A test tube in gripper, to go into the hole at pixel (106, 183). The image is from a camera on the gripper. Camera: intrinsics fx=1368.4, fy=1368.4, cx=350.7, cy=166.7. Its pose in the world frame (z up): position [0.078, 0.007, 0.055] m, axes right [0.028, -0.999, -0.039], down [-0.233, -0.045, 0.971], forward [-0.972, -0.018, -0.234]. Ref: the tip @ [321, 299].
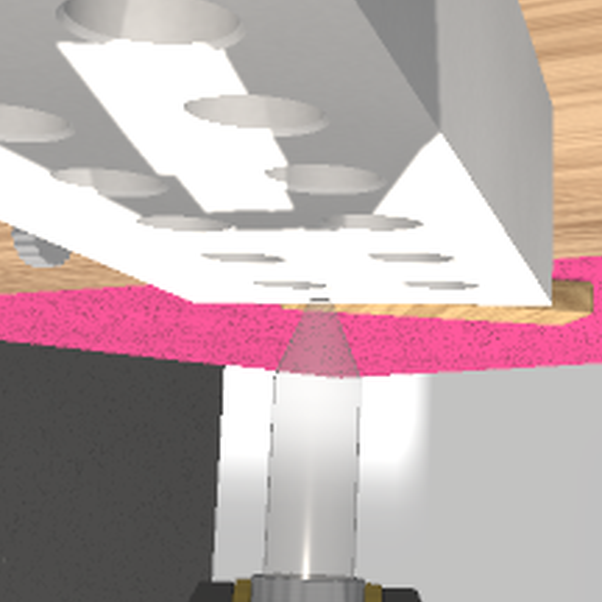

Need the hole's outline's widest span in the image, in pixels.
115 px
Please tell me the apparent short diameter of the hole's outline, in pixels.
24 px
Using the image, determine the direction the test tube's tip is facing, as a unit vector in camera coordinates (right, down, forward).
[0.04, -0.97, 0.23]
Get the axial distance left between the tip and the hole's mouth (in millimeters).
8.2 mm
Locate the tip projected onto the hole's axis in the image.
[99, 273]
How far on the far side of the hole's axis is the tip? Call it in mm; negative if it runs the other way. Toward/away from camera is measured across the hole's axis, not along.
9.1
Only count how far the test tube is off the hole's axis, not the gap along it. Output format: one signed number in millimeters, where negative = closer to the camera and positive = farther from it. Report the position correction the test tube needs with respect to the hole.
-9.1
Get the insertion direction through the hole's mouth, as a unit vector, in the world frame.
[0.00, 0.00, -1.00]
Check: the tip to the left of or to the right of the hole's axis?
Right
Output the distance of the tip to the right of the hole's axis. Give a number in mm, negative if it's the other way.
20.6
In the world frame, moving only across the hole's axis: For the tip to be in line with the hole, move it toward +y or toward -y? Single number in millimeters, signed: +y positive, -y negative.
19.9
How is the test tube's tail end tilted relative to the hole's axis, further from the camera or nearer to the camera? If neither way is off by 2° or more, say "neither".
neither
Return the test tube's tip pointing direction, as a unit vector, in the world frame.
[0.00, 0.00, -1.00]
